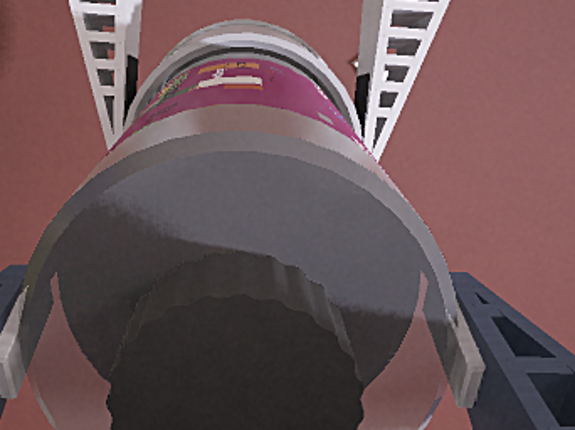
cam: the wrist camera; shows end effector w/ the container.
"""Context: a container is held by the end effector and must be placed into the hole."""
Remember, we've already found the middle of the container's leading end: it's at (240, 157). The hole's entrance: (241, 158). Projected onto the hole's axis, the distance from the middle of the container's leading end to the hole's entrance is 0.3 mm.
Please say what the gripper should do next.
It's lined up and straight, so push it straight in.
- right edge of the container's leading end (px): (336, 157)
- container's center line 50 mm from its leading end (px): (239, 213)
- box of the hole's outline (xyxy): [135, 47, 349, 256]
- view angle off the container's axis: 14.3°
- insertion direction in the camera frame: [0.02, -0.33, 0.94]
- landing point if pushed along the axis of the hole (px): (240, 156)
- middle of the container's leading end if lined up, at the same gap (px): (241, 158)
